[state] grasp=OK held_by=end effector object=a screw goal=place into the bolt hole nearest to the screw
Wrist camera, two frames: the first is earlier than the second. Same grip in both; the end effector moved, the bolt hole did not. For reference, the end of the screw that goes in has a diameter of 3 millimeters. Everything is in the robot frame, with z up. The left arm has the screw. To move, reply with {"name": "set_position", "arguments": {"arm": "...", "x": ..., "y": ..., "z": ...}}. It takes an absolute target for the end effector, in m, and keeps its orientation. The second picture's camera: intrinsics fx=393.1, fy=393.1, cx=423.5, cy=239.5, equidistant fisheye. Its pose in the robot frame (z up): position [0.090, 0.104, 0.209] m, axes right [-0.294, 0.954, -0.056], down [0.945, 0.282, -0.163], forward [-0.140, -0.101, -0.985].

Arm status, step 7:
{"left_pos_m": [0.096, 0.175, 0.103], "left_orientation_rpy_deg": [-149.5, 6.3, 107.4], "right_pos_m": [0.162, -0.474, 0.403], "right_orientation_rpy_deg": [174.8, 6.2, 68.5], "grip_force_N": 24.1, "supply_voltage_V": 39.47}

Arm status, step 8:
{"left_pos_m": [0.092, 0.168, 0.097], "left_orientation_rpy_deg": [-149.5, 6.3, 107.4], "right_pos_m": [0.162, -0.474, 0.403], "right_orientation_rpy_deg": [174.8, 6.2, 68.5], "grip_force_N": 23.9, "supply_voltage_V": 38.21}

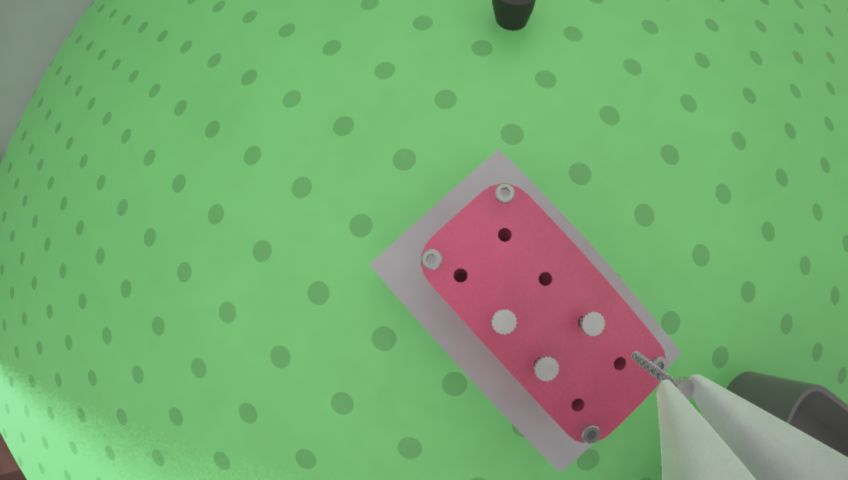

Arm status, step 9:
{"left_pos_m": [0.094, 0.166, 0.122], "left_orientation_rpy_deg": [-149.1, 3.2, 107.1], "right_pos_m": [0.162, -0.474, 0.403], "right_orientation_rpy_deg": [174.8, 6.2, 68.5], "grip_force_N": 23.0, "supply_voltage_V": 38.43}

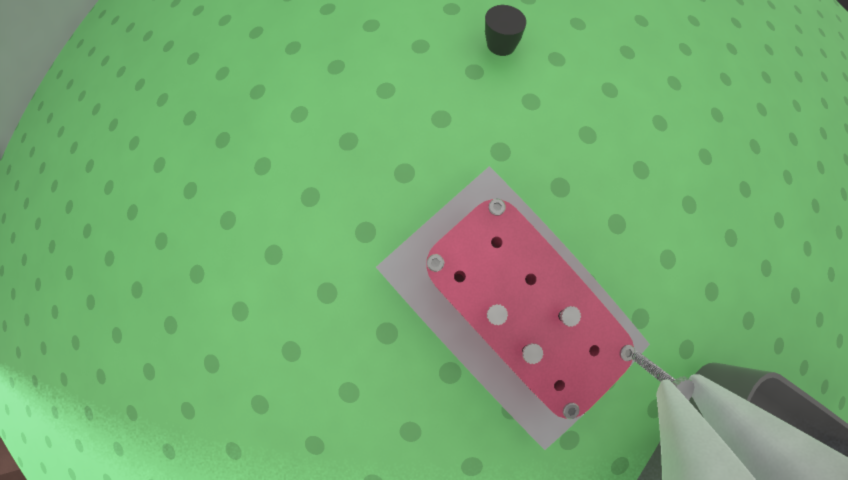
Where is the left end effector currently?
[0.094, 0.166, 0.122]
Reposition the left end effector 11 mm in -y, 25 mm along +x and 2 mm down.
{"name": "set_position", "arguments": {"arm": "left", "x": 0.119, "y": 0.155, "z": 0.120}}
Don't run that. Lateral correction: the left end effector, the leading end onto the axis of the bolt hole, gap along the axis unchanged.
{"name": "set_position", "arguments": {"arm": "left", "x": 0.096, "y": 0.167, "z": 0.122}}
